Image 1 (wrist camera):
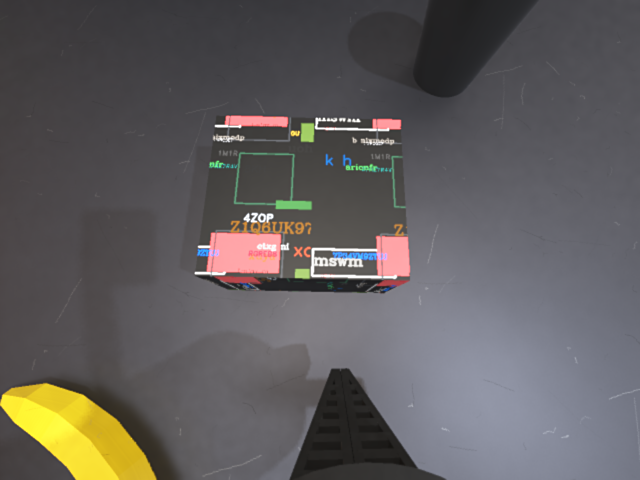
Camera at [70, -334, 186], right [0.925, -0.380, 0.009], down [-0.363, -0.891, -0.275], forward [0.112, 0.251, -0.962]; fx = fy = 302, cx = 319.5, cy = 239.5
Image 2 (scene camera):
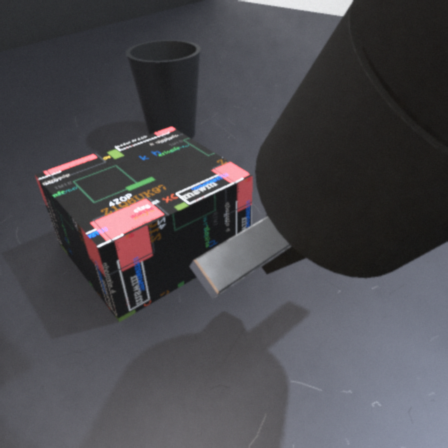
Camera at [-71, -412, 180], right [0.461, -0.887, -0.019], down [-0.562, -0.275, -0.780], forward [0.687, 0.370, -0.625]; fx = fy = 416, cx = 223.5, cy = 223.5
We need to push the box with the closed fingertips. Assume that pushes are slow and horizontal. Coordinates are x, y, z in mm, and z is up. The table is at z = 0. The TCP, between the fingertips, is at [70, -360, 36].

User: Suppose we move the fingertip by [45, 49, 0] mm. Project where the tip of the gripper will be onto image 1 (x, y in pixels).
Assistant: [382, 246]

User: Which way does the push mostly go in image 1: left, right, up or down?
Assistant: up

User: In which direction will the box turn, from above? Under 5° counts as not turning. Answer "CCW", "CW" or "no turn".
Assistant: CCW

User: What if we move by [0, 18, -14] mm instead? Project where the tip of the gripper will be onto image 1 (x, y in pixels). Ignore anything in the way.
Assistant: [324, 339]

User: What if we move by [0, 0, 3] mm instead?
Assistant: [340, 379]

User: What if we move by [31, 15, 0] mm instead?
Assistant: [386, 321]

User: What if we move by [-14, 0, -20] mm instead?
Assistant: [312, 383]

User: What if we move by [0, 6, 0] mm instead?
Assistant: [334, 365]
